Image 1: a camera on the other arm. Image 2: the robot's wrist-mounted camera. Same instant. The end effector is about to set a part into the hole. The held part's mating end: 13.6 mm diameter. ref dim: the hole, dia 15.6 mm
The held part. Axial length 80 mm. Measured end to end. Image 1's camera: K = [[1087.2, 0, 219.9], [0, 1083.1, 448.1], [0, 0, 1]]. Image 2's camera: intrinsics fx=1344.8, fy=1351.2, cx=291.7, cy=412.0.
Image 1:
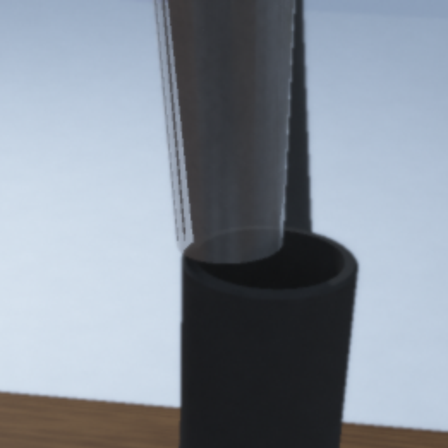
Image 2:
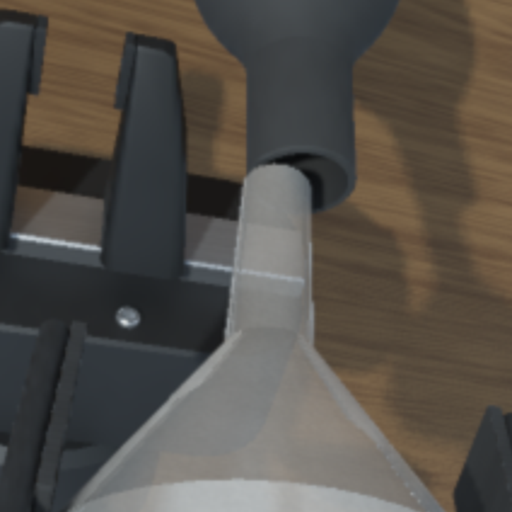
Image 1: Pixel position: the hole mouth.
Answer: (270, 257)
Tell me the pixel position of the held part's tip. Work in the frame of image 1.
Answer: (229, 243)
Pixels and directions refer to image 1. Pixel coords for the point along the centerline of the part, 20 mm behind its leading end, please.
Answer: (224, 40)
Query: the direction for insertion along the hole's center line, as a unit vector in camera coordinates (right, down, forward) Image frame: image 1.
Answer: [-0.03, 0.84, 0.55]
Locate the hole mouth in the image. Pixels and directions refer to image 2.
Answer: (301, 182)
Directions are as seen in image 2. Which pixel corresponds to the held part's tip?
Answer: (276, 186)
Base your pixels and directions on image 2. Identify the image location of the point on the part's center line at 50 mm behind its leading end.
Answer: (263, 455)
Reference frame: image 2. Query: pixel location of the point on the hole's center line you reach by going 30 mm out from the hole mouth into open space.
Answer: (304, 338)
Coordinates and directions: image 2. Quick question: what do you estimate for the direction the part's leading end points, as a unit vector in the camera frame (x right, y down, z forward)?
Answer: [0.03, -0.87, 0.50]
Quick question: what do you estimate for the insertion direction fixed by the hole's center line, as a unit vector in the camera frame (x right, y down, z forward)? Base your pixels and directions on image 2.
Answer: [-0.01, -0.88, 0.47]
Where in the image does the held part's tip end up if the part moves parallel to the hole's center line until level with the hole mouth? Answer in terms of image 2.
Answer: (276, 179)
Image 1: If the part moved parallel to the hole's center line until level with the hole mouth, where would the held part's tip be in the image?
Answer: (228, 256)
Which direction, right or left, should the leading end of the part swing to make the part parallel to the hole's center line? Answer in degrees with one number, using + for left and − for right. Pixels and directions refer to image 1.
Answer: 3
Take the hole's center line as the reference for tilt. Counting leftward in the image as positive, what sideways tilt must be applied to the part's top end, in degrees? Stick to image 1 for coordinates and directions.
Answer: -3°
